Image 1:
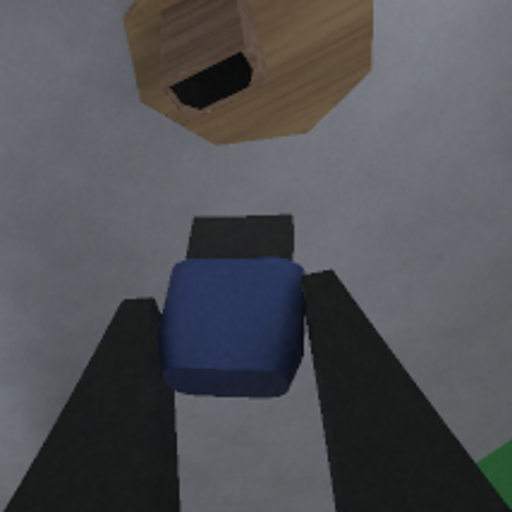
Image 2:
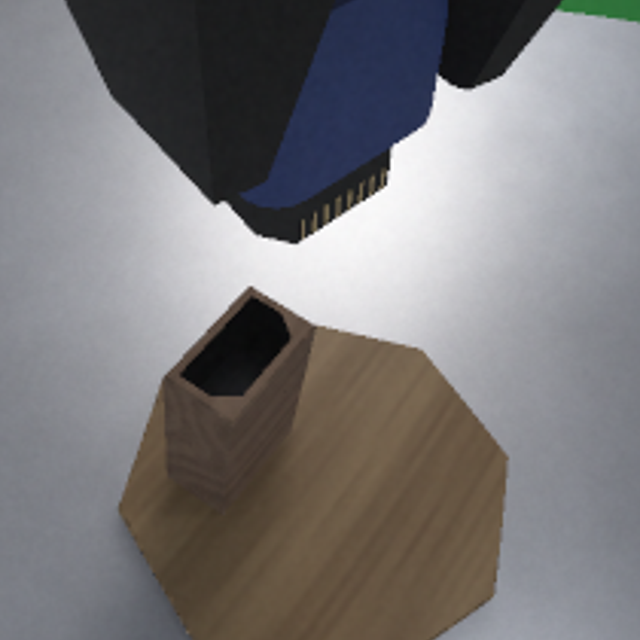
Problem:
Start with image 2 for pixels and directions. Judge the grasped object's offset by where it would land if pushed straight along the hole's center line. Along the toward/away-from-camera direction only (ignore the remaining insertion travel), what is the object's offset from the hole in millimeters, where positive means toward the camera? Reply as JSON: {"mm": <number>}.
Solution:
{"mm": 3.3}

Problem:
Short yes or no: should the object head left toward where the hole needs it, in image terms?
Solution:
Yes

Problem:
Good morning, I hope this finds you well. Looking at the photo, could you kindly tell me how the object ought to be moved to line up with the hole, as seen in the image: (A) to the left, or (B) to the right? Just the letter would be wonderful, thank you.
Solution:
A

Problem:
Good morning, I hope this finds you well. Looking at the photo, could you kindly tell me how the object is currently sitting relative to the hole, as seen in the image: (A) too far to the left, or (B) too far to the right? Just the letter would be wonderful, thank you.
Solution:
B

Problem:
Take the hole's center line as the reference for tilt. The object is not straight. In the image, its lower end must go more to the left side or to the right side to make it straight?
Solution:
left

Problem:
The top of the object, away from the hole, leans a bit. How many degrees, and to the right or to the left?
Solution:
6° to the left

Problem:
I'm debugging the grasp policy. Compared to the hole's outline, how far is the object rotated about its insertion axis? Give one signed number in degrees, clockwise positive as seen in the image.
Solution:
19°

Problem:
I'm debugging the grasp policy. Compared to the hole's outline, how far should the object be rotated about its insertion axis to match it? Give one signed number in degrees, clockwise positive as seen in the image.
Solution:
-19°

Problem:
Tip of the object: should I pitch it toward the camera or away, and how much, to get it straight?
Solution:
Toward, 9°

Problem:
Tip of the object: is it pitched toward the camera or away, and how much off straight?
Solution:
Away, 9°
